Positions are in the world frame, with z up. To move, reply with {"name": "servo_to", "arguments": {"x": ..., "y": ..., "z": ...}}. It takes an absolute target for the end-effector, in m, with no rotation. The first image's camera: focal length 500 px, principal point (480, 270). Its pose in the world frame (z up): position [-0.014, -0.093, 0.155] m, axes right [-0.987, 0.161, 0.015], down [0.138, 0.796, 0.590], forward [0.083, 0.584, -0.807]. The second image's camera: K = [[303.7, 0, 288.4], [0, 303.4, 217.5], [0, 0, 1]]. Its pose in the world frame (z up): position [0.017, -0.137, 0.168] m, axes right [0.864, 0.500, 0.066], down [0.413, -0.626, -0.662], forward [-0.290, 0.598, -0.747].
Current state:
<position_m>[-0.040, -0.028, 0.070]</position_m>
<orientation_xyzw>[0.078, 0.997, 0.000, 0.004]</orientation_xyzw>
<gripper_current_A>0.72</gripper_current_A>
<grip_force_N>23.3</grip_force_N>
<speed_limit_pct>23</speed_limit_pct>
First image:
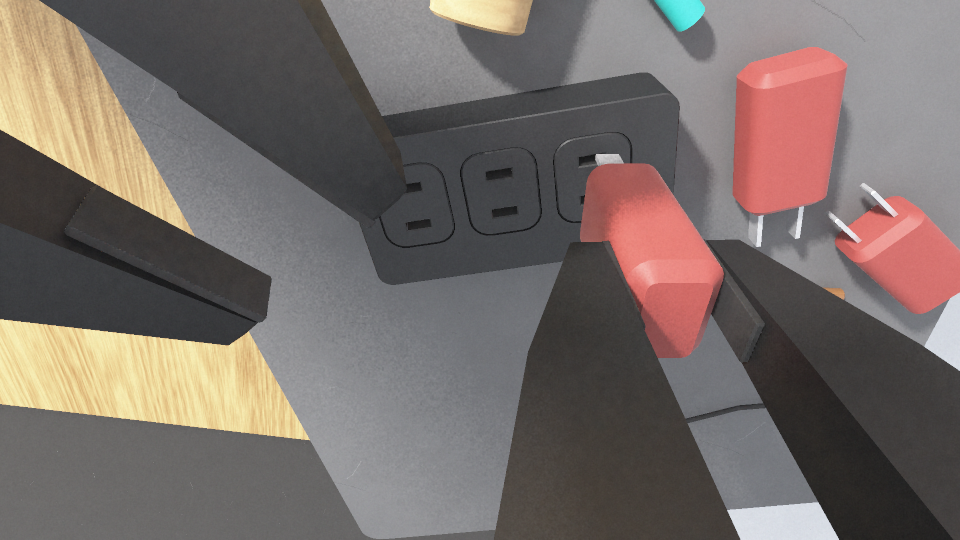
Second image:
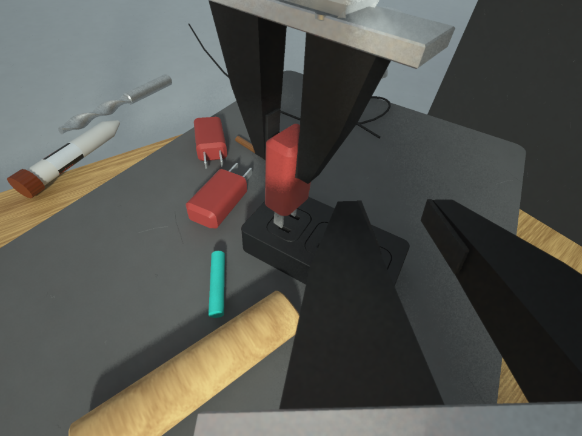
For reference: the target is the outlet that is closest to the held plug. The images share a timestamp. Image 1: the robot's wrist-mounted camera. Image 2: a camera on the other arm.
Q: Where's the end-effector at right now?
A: [-0.040, -0.028, 0.070]

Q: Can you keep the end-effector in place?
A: {"name": "servo_to", "arguments": {"x": -0.040, "y": -0.028, "z": 0.070}}
